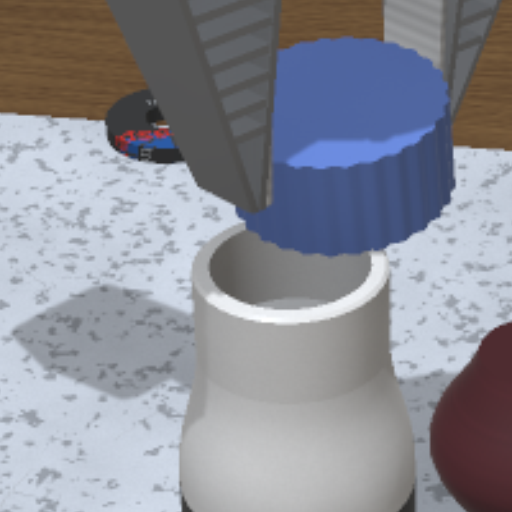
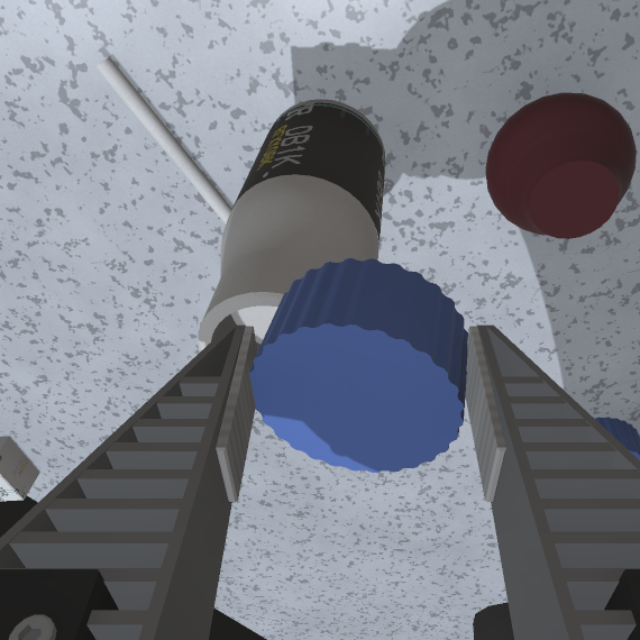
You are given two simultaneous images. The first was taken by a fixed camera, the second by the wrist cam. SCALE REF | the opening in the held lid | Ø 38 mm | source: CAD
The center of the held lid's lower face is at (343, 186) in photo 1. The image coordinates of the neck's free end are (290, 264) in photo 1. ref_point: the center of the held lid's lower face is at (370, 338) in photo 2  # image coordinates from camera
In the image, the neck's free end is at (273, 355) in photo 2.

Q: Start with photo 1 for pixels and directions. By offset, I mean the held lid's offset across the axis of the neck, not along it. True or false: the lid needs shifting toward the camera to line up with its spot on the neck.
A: True
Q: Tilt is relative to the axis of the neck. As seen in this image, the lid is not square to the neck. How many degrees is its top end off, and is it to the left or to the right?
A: 4 degrees, to the left
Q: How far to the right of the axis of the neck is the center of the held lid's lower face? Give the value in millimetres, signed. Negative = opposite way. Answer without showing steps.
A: +10
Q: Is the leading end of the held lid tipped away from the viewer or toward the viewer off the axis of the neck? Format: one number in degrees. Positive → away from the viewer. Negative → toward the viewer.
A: +6
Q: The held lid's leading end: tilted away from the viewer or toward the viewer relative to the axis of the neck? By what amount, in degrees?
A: away, 6°
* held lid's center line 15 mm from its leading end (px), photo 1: (336, 123)
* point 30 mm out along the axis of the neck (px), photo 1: (285, 122)
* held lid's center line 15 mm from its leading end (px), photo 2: (358, 387)
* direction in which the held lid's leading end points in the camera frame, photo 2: [0.18, -0.64, 0.75]
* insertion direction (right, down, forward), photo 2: [0.06, -0.63, 0.77]
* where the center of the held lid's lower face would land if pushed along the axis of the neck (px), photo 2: (371, 330)
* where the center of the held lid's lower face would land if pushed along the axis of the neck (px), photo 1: (344, 198)
